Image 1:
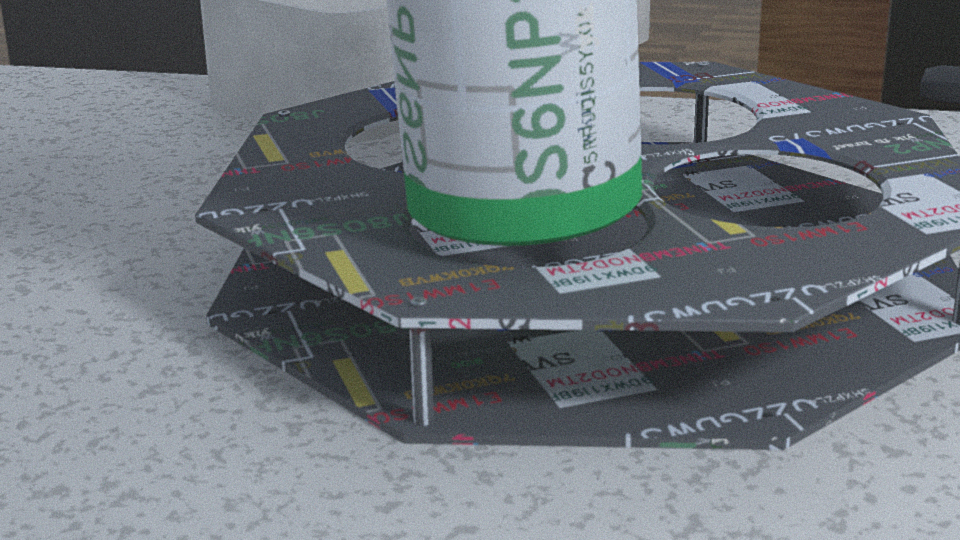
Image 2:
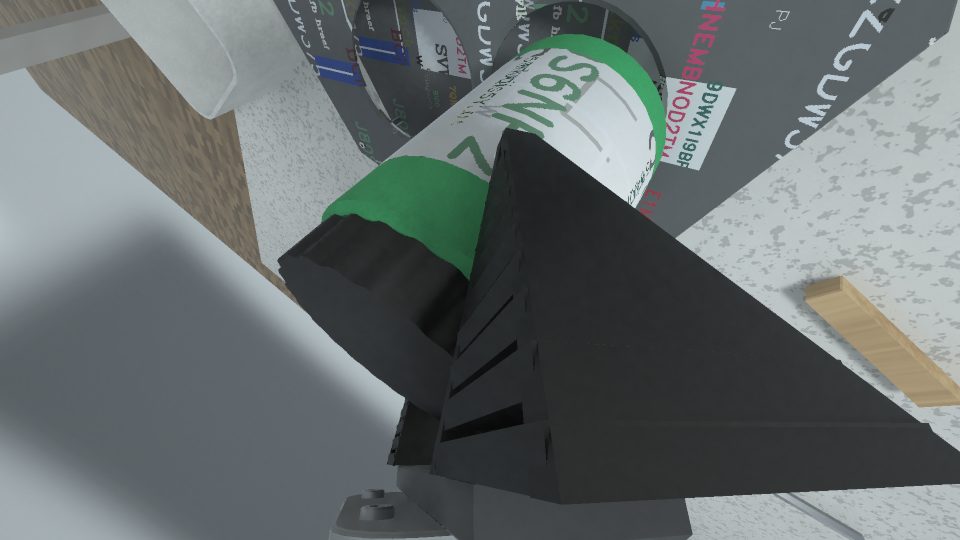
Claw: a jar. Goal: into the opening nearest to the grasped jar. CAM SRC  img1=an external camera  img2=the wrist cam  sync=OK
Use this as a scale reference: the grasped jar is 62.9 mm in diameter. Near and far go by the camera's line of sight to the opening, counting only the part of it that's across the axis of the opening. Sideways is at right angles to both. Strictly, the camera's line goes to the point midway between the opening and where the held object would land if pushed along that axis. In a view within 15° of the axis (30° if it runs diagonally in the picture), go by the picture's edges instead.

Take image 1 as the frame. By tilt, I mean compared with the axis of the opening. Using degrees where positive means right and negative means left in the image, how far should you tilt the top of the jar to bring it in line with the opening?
3°
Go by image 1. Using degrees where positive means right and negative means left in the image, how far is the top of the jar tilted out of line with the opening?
-3°
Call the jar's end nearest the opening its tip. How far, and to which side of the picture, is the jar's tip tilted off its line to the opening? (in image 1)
3° to the right
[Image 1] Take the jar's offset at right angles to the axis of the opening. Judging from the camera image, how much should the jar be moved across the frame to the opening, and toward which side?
1 mm toward the right
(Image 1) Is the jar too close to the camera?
Yes.
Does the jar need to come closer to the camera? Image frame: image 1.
No.
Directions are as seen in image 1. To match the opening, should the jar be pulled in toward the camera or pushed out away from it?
Pushed out
